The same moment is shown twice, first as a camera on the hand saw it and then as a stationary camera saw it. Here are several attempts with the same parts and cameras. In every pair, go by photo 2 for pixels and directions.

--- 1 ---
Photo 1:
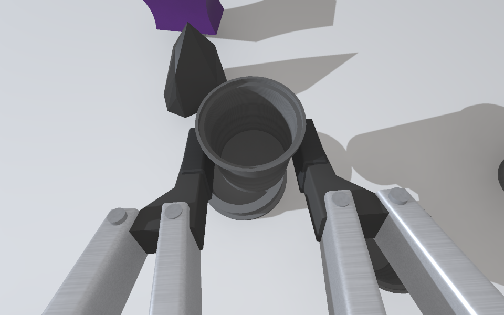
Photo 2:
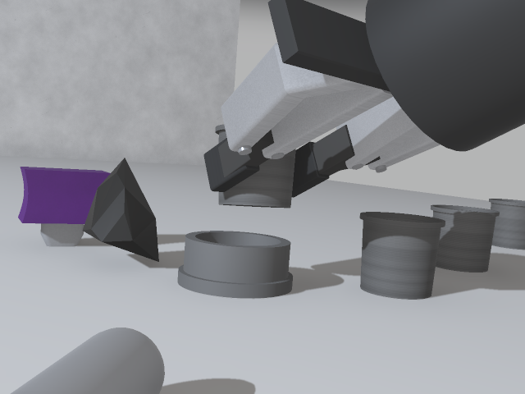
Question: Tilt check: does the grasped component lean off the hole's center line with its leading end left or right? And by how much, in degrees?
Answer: 1° right
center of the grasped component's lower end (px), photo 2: (254, 206)
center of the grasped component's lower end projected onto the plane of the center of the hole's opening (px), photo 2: (252, 237)
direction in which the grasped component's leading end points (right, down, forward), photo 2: [-0.05, 1.00, -0.02]

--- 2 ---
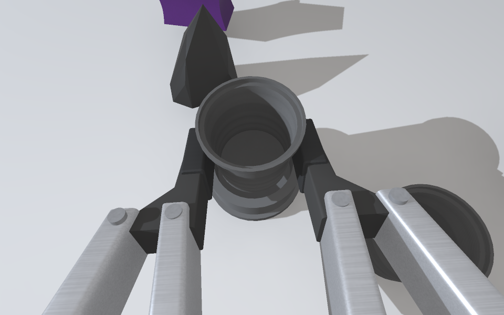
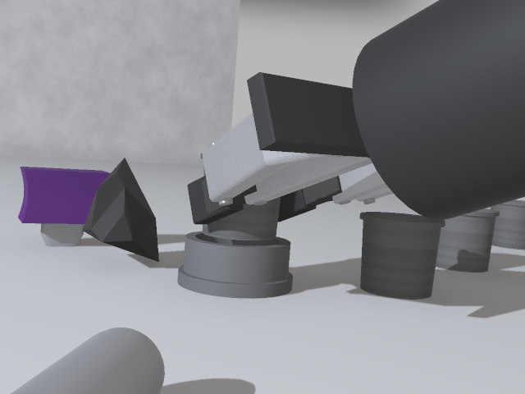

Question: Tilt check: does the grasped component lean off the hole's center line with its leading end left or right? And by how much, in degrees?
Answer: 0°
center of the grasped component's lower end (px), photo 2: (239, 234)
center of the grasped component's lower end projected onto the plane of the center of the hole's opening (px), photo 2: (238, 238)
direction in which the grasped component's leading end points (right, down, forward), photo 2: [-0.07, 0.99, 0.09]

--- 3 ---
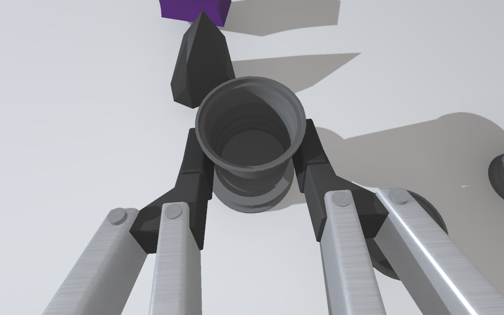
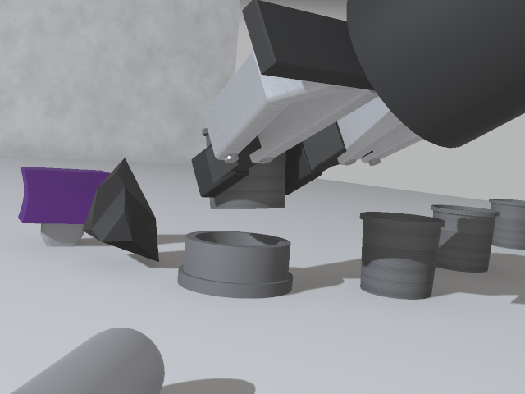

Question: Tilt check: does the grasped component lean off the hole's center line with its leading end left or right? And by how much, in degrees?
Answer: 5° right
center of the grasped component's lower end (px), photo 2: (247, 208)
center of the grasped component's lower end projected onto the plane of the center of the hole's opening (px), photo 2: (245, 239)
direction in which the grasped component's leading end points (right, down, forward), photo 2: [0.02, 1.00, 0.02]
